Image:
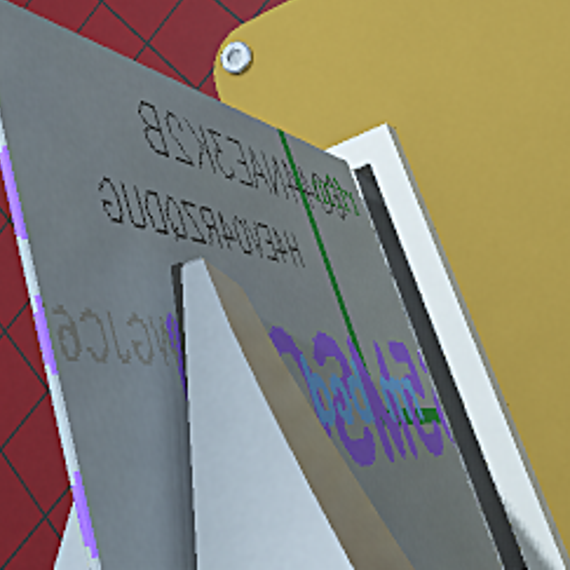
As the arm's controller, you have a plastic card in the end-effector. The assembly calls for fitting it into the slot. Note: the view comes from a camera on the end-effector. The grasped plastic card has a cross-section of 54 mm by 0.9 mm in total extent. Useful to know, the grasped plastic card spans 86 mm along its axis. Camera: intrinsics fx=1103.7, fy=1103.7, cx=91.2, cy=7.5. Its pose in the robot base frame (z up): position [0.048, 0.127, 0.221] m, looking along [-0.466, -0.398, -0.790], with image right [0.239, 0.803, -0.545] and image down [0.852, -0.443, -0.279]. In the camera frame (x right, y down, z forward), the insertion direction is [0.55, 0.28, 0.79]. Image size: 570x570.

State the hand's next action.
It's lined up and straight, so push it straight in.
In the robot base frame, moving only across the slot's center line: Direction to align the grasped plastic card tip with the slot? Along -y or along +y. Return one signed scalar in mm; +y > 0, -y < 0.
-0.2
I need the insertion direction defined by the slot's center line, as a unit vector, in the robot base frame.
[0.00, 0.00, -1.00]
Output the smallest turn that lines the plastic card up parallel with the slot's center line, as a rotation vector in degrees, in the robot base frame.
[0, 0, 0]
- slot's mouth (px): [432, 352]
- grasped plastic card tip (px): [415, 350]
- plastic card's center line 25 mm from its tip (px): [347, 343]
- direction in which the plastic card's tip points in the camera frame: [0.54, 0.28, 0.79]
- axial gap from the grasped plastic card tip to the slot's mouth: 7.9 mm
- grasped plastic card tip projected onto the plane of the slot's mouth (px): [433, 352]
